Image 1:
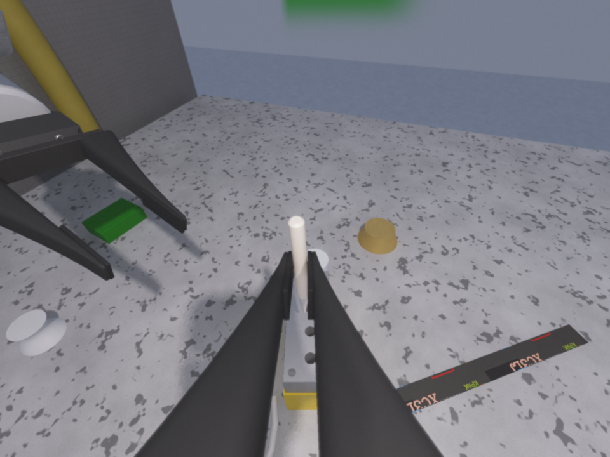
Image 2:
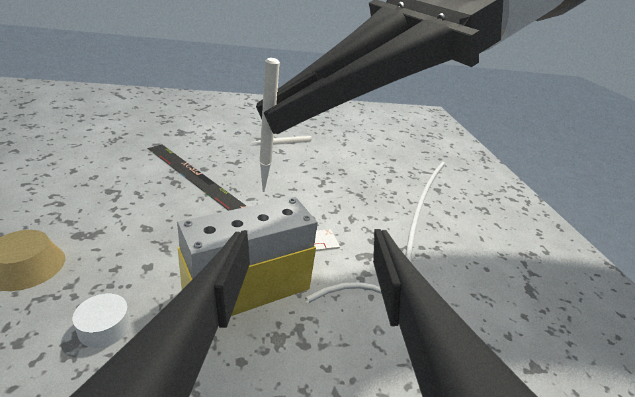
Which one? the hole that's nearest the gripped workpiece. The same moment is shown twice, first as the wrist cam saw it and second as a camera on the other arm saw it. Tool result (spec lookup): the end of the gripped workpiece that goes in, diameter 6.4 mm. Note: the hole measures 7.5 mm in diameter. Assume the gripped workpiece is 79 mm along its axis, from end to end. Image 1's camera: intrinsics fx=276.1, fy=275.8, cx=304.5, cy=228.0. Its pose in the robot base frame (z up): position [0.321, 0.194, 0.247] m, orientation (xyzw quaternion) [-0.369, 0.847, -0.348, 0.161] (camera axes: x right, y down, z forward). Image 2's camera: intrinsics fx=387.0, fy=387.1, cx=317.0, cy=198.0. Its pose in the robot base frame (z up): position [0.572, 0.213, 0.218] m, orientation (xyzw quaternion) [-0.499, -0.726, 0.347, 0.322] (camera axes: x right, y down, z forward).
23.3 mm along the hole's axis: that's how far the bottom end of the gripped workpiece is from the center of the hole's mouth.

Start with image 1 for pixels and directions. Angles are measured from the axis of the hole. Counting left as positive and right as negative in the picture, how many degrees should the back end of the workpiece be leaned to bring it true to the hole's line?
-2°
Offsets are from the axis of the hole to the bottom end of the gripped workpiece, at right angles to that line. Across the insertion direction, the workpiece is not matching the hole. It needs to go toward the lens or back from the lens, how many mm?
Toward the lens, 2.3 mm.
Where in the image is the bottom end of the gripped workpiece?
[304, 311]
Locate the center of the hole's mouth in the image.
[310, 331]
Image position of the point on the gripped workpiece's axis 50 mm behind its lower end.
[300, 262]
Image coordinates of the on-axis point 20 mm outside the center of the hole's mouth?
[310, 317]
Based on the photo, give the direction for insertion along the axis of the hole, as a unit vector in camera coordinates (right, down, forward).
[0.02, 0.71, 0.71]
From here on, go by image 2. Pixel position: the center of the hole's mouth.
[263, 217]
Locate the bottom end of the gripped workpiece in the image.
[263, 191]
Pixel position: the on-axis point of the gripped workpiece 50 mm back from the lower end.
[268, 115]
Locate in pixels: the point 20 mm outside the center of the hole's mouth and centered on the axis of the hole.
[264, 192]
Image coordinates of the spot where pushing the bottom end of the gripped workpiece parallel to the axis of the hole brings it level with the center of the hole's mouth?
[261, 221]
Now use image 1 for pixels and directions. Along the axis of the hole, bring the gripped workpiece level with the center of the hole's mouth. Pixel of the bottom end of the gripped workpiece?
[305, 328]
